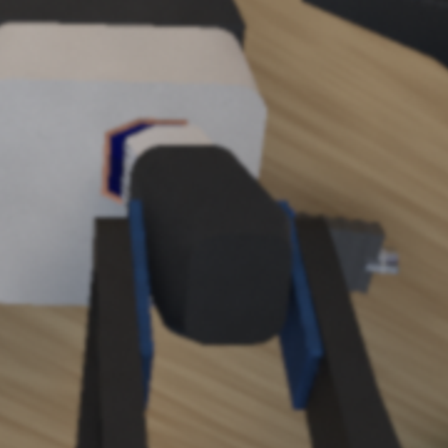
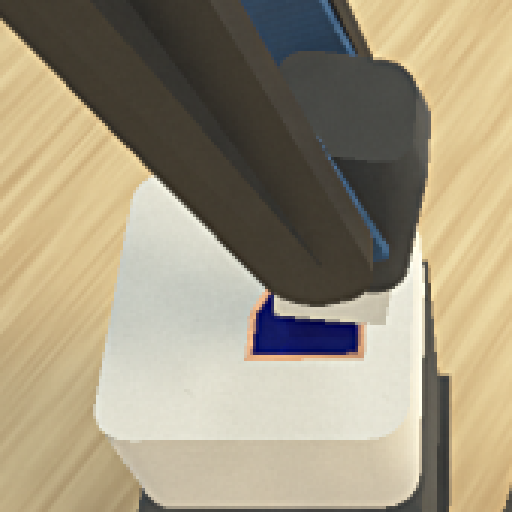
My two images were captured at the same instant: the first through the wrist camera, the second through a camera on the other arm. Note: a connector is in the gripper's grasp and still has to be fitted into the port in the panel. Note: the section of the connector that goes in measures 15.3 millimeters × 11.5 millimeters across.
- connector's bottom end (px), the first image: (158, 170)
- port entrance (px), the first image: (143, 164)
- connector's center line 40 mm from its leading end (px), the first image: (233, 282)
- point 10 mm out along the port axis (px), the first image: (148, 194)
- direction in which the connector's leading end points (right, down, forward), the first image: [-0.13, -0.26, 0.96]
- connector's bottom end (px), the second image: (333, 284)
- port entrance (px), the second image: (307, 320)
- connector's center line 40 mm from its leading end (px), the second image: (344, 117)
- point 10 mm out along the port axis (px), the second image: (297, 282)
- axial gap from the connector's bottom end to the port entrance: 11 mm
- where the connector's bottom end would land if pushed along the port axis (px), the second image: (342, 326)
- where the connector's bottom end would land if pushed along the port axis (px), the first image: (152, 137)
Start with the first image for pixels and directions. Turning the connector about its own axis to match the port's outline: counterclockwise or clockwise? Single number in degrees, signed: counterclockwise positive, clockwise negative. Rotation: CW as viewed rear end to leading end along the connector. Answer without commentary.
2
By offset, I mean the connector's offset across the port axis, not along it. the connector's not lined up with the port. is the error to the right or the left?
to the right
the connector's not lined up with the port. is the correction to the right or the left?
to the left
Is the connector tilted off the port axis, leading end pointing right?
no
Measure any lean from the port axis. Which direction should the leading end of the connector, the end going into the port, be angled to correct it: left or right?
right
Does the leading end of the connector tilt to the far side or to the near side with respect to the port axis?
far side
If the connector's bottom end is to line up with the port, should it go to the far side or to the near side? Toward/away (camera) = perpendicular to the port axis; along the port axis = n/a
far side
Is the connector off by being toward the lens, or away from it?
Toward the lens, 5 mm.
